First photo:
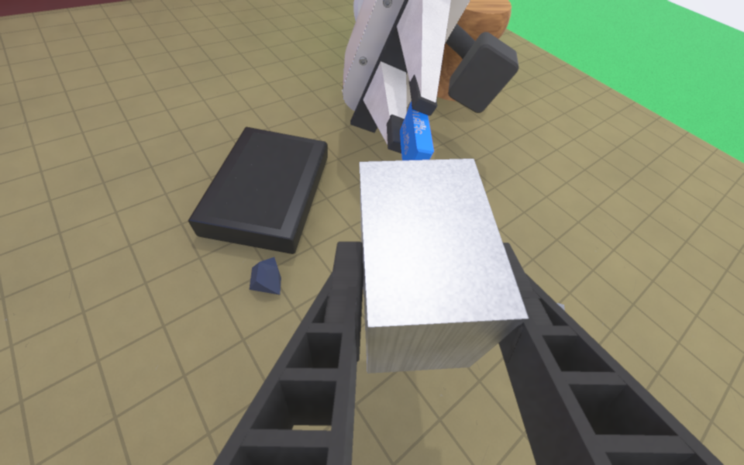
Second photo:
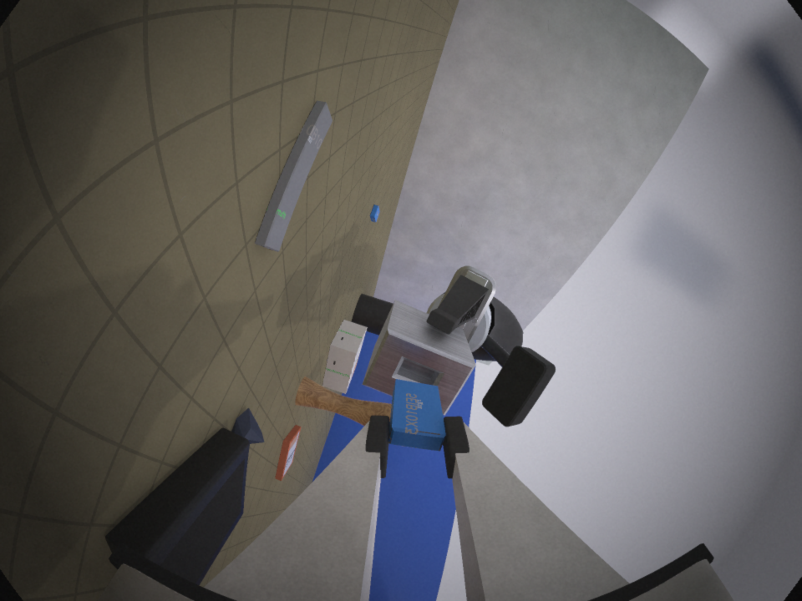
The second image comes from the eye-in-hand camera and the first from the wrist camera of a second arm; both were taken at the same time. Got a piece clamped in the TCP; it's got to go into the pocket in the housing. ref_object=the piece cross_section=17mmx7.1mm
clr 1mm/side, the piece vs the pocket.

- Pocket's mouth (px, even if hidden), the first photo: (410, 207)
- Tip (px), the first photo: (418, 166)
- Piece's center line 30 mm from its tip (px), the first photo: (412, 120)
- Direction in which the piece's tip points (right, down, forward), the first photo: [0.01, 0.83, -0.56]
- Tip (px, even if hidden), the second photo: (415, 389)
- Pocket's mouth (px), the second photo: (418, 375)
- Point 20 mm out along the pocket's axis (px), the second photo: (417, 398)
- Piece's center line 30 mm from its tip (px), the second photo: (416, 435)
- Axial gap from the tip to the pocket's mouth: 25.2 mm
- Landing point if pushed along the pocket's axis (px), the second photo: (415, 360)
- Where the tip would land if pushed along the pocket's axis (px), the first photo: (427, 214)
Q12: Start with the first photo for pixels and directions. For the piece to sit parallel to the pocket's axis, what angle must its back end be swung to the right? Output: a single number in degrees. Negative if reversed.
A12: -2.9
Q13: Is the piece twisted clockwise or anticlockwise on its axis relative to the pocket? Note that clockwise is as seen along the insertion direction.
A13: Anticlockwise
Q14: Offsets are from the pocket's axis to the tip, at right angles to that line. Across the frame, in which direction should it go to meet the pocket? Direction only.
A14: left
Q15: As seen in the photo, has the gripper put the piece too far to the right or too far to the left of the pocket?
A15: It has put it too far to the right.
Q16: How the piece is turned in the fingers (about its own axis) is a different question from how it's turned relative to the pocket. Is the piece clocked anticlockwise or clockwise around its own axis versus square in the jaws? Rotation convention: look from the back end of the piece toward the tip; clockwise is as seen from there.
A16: Clockwise
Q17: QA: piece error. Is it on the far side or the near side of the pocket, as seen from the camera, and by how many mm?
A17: Far side, 6.1 mm
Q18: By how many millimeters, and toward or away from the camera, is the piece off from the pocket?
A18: 6.1 mm away from the camera.
